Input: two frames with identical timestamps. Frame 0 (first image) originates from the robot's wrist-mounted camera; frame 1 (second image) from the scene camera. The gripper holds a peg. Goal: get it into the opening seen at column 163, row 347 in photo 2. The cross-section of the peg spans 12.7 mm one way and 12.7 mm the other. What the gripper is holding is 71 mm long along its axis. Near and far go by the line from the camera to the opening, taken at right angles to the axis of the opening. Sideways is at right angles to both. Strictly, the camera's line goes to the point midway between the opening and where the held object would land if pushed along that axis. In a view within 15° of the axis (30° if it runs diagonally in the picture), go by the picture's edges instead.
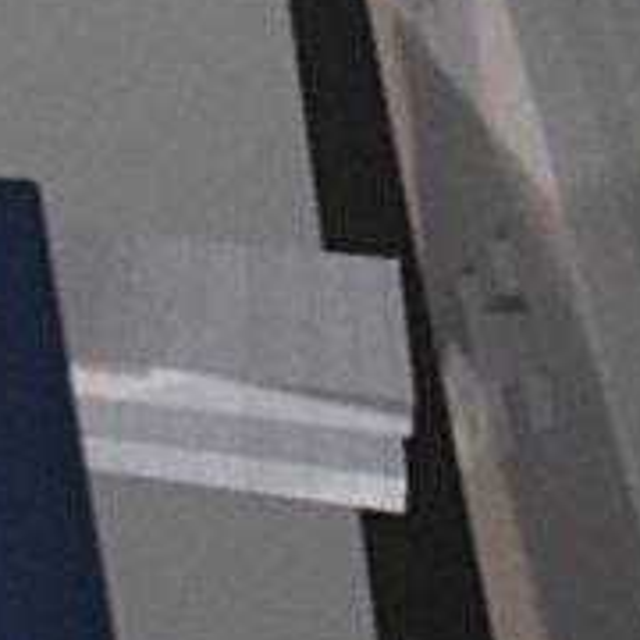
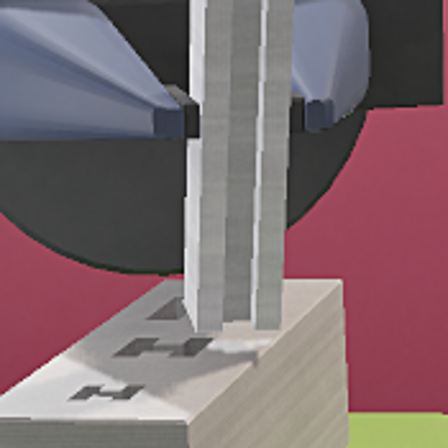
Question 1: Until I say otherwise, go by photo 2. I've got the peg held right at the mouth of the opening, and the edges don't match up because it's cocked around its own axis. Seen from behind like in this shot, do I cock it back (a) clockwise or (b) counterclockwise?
a
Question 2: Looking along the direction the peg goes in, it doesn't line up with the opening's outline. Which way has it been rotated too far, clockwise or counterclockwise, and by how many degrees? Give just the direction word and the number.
counterclockwise 24.5
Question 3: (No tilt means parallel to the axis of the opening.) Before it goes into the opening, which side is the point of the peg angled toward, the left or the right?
It's angled toward the left.
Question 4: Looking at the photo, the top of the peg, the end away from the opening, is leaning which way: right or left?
right
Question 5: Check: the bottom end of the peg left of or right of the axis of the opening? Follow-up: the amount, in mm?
Right, 11 mm
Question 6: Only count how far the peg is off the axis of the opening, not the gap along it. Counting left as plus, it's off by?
-11 mm
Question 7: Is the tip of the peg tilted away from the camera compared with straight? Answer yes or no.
yes
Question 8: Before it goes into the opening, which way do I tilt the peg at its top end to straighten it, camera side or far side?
Far side
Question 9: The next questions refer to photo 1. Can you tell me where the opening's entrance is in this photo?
(500, 341)
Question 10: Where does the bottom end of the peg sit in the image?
(399, 381)
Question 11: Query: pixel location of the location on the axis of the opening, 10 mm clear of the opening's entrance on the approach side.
(363, 340)
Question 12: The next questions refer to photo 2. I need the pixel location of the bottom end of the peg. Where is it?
(231, 316)
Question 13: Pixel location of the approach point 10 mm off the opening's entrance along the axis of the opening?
(159, 283)
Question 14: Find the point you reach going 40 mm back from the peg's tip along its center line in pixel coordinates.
(239, 58)
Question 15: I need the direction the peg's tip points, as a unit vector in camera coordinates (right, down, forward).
[-0.01, 0.93, 0.38]
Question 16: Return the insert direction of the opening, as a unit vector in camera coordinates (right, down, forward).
[0.07, 0.97, 0.22]
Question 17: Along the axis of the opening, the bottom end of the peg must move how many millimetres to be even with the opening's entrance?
5 mm
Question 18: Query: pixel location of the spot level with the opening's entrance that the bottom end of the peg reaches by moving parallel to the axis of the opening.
(233, 347)
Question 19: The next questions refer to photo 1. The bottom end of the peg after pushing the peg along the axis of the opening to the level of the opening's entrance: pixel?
(461, 382)
